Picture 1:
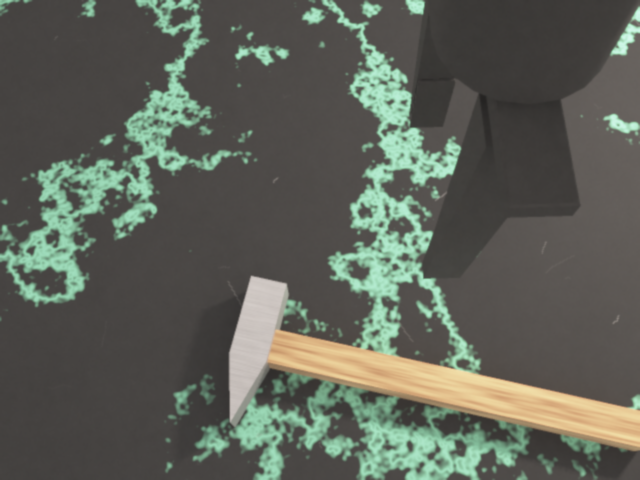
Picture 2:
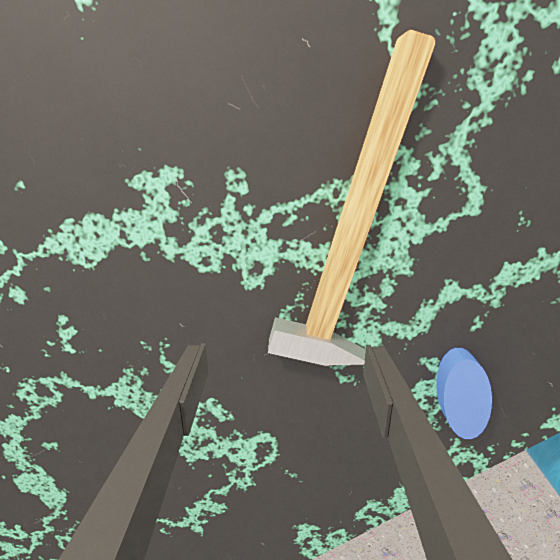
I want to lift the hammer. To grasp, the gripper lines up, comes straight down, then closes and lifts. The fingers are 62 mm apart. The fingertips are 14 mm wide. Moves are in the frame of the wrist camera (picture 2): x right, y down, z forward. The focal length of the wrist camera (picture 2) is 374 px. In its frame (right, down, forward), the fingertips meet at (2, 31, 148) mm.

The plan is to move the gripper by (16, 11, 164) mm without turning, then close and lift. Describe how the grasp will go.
It's held firmly, and lifts cleanly.

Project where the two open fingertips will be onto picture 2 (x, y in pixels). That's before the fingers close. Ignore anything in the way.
(264, 331) and (338, 331)

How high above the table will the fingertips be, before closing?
14 mm

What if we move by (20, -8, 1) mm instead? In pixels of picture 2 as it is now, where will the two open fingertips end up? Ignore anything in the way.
(257, 338) and (413, 339)

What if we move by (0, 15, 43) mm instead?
(223, 370) and (345, 371)

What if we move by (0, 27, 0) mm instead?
(207, 427) and (364, 428)

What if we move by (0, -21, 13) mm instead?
(213, 303) and (357, 303)
